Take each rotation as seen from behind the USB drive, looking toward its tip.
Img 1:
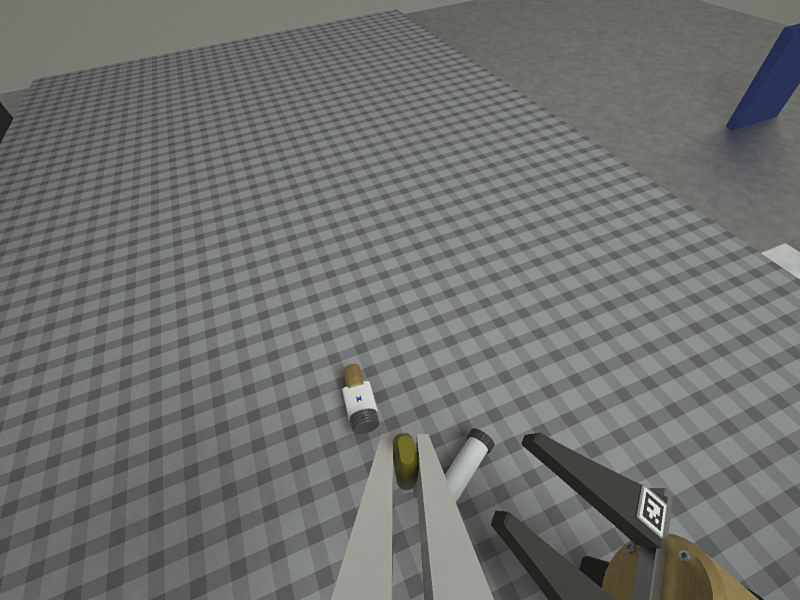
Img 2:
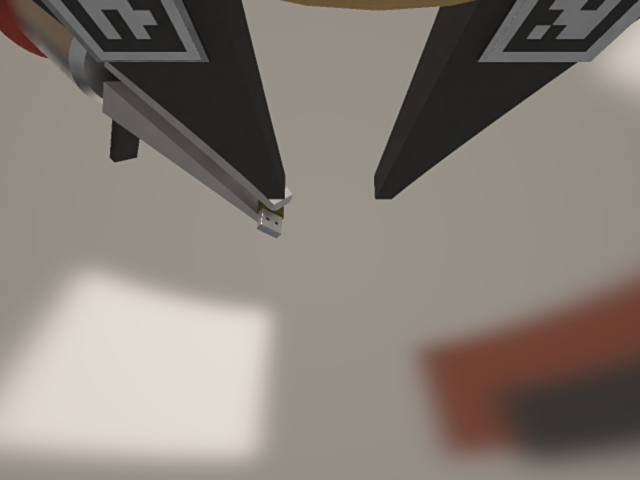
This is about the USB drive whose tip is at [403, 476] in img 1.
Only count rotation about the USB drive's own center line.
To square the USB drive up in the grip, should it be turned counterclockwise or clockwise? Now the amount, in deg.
9° clockwise
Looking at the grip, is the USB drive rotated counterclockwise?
Yes
